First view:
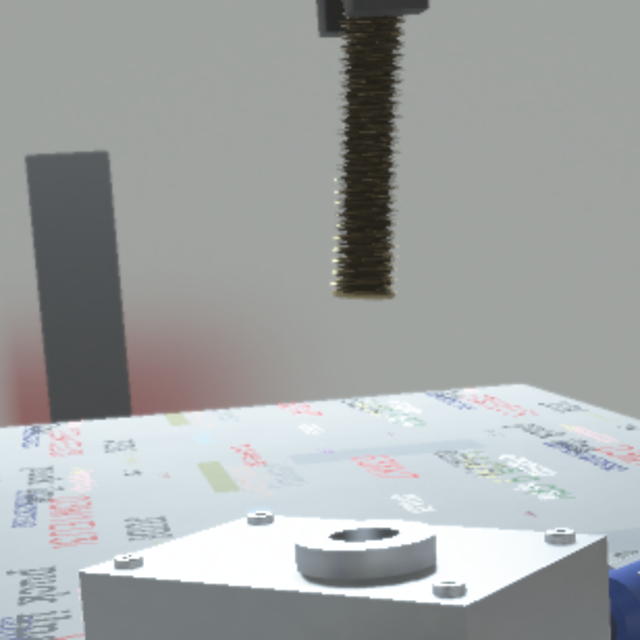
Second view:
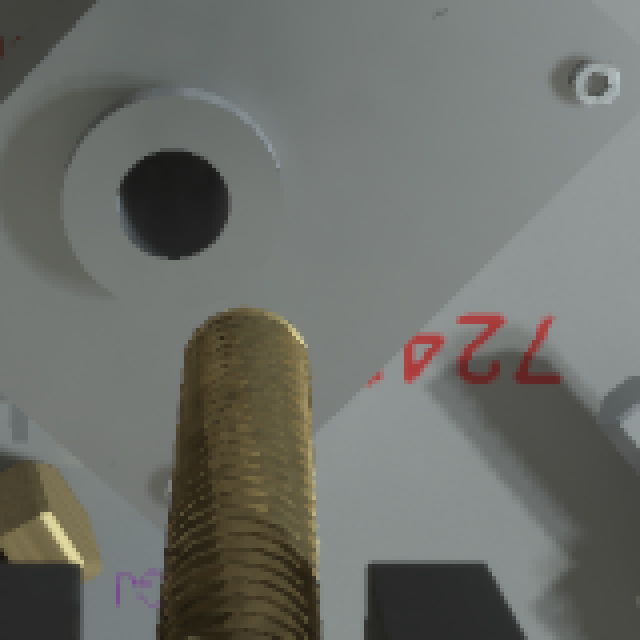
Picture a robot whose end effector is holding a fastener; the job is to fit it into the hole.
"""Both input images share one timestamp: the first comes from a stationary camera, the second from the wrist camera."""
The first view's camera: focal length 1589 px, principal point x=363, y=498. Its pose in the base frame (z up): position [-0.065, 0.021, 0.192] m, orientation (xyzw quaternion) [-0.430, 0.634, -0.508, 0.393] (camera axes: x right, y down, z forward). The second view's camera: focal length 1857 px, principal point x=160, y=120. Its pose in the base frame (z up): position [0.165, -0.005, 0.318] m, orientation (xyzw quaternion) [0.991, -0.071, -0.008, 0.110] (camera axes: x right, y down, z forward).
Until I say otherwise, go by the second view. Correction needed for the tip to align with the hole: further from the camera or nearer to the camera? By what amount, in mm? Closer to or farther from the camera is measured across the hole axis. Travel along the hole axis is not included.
3.6 mm nearer
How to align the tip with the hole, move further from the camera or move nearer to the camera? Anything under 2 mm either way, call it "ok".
Nearer
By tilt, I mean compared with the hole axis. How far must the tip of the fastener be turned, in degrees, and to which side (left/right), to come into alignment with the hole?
4 degrees, left
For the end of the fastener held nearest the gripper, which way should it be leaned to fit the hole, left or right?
right
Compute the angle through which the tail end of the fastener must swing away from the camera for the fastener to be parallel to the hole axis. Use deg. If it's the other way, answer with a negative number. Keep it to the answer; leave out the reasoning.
-5
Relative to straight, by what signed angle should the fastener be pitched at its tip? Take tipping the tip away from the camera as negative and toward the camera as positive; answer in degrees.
-5°
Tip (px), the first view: x=363, y=296
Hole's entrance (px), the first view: x=364, y=534
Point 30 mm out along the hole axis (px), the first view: x=351, y=335
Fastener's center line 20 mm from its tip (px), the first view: x=368, y=161
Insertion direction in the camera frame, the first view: [0.06, 0.98, 0.17]
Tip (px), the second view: x=246, y=361
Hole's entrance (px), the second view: x=173, y=204
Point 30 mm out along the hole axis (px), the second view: x=175, y=302
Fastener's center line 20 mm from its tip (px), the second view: x=243, y=487
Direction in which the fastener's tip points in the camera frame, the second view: [0.06, -0.30, 0.95]
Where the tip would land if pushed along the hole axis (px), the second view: x=230, y=235
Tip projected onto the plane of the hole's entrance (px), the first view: x=377, y=526
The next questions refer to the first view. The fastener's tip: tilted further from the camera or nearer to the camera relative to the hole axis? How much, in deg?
2° further
